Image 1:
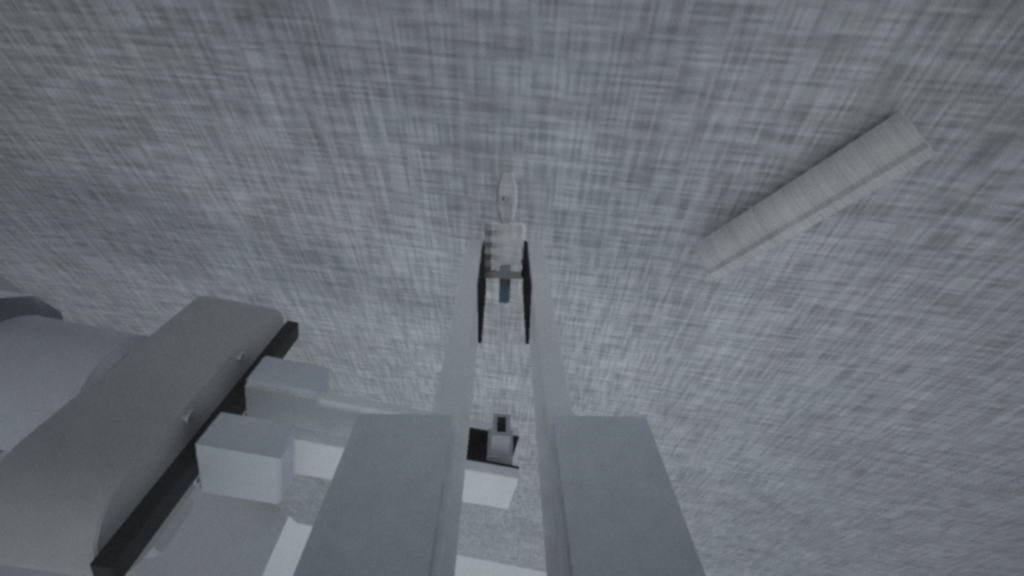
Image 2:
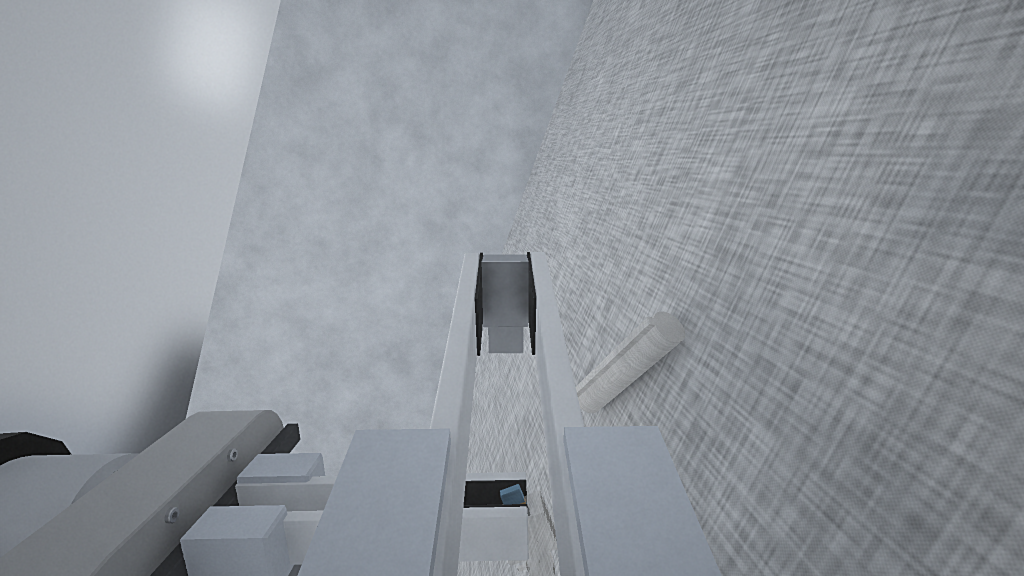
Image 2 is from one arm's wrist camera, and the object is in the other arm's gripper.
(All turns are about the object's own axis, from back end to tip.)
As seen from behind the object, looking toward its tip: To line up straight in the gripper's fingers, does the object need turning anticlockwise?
yes
